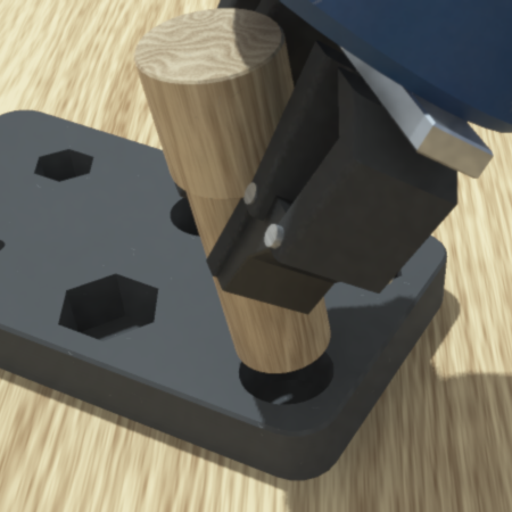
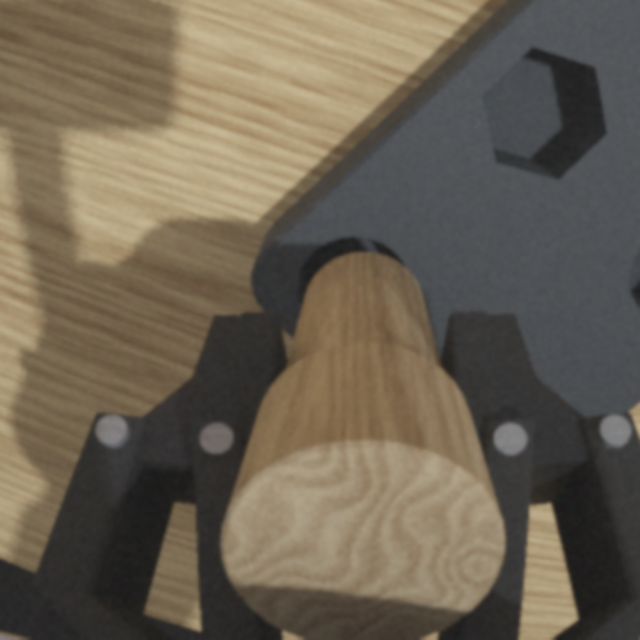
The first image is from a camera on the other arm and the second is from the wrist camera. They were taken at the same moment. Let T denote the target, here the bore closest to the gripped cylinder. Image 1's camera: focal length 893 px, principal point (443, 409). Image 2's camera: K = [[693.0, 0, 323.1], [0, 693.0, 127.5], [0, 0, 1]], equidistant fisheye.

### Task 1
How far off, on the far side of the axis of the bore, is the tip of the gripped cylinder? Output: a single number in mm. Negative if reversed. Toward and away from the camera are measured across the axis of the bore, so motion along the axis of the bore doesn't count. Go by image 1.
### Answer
2.2

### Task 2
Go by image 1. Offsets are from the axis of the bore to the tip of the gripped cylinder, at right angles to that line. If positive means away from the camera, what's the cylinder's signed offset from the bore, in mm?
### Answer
+2.2 mm

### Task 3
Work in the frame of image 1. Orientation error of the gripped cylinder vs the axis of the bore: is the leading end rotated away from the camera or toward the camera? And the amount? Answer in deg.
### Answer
Away, 2°

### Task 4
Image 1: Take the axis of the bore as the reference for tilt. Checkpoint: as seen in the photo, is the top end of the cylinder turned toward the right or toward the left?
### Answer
left

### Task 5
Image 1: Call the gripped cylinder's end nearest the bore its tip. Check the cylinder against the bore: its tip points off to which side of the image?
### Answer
Right
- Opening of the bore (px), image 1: (286, 370)
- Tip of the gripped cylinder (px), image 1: (282, 338)
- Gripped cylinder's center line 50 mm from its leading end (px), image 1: (243, 181)
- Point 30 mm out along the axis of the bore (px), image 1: (280, 284)
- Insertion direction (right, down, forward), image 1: [-0.08, 0.68, 0.73]
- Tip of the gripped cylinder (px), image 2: (363, 309)
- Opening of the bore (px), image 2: (353, 289)
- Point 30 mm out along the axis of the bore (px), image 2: (351, 356)
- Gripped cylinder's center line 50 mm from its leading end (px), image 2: (363, 419)
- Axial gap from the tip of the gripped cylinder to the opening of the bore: 10.0 mm
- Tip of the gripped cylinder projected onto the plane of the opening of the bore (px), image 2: (363, 290)
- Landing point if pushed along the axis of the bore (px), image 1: (284, 364)

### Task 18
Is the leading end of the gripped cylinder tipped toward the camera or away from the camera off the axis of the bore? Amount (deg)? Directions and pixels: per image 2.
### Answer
Away, 7°

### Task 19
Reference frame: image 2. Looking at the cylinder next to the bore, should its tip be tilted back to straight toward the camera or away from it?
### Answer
Its tip should be tilted back toward the camera.
